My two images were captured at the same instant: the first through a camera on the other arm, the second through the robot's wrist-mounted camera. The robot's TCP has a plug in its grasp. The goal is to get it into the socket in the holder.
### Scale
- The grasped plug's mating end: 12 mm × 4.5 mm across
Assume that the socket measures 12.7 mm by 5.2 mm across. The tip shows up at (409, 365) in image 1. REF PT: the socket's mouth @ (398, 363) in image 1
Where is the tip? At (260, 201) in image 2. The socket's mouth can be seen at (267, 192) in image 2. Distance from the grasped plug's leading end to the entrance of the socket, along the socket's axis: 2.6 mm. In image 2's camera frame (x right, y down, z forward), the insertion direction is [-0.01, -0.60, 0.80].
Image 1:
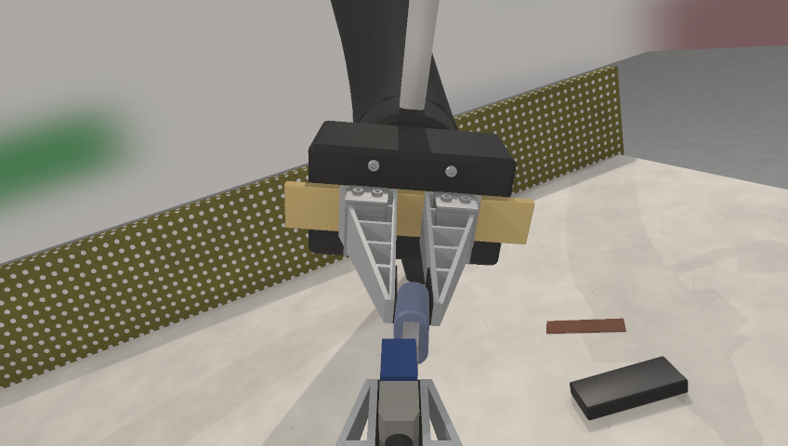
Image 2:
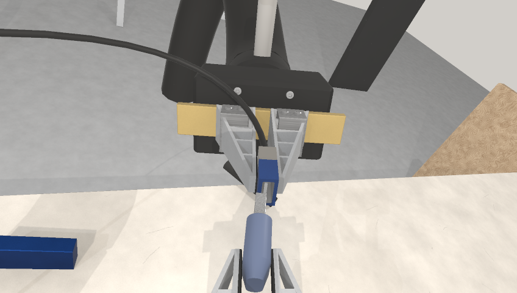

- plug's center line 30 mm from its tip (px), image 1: (412, 308)
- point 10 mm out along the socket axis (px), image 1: (398, 338)
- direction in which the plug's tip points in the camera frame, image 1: [-0.06, 0.33, -0.94]
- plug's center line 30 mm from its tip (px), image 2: (255, 268)
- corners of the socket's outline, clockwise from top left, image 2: (262, 181), (274, 182), (271, 203), (260, 202)
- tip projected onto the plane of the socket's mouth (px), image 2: (260, 197)
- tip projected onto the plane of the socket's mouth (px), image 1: (409, 372)
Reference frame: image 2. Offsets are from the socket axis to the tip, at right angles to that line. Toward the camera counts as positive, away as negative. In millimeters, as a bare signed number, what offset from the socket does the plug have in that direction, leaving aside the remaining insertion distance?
-2.5
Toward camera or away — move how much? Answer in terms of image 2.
2.5 mm toward the camera.
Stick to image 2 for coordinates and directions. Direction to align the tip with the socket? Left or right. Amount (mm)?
right, 3.1 mm
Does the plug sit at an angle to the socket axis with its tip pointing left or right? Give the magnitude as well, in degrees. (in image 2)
right, 3.9 degrees
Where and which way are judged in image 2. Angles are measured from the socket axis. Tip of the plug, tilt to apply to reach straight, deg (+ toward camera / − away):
-5.9°
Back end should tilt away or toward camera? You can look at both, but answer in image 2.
toward
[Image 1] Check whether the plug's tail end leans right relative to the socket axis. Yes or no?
yes
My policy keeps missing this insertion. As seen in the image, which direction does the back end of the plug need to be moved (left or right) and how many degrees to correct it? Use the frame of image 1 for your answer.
Left, 3.1 degrees
